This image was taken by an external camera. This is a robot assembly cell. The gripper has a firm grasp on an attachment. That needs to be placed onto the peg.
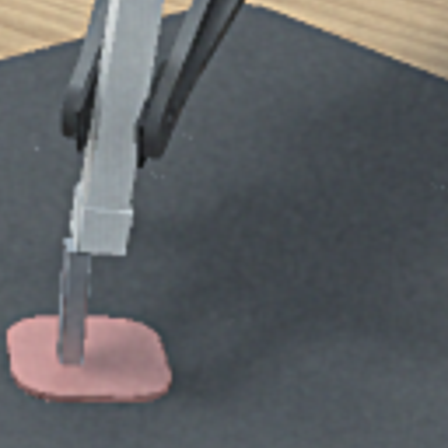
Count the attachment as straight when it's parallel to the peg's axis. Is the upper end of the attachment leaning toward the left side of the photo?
No
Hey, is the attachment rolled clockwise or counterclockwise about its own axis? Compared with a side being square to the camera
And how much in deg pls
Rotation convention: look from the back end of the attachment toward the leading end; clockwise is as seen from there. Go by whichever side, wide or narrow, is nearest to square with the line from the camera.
Hard to tell from this view: somewhere between 6° clockwise and 22° counterclockwise. I'd look again from closer, or from another side.
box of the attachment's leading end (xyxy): [69, 225, 125, 256]
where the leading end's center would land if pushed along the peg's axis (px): [97, 243]
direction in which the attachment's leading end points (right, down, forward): [-0.11, 0.91, 0.41]
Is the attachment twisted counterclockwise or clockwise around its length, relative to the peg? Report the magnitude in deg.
Can't tell exactly from this view: somewhere between 8° clockwise and 20° counterclockwise. A closer look or another angle would help.
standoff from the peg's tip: 0.7 mm
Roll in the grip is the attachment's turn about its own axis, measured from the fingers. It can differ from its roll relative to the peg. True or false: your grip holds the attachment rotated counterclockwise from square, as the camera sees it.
True
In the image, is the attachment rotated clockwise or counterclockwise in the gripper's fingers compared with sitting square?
counterclockwise
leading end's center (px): [97, 240]
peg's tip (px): [78, 245]
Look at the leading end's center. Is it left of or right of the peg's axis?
right
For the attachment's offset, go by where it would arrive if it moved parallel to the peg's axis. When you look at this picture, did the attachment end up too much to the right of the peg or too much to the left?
right
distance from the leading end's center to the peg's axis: 5.1 mm
